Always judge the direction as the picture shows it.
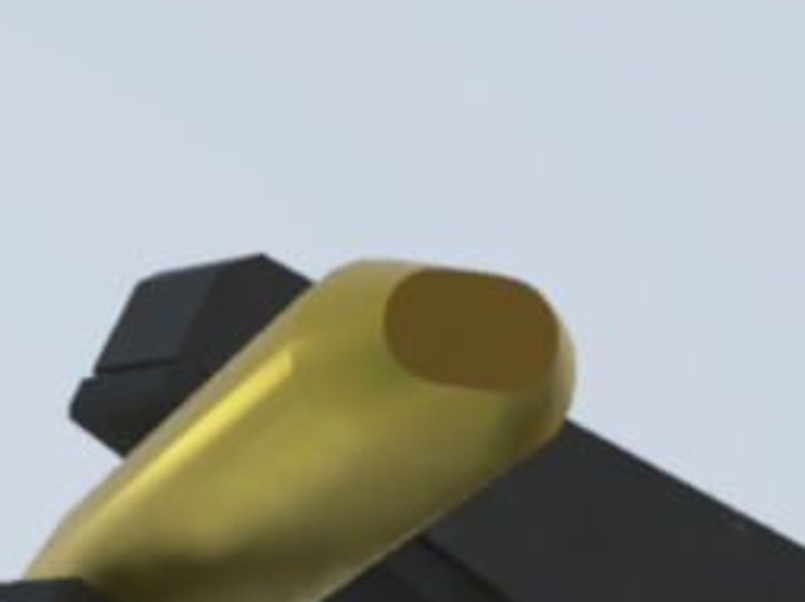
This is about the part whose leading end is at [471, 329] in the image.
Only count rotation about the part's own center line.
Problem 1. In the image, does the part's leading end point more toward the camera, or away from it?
Toward
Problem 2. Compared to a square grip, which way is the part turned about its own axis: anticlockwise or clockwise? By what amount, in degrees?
Anticlockwise, 22°
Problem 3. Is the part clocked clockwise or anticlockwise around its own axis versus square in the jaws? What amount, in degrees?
Anticlockwise, 22°
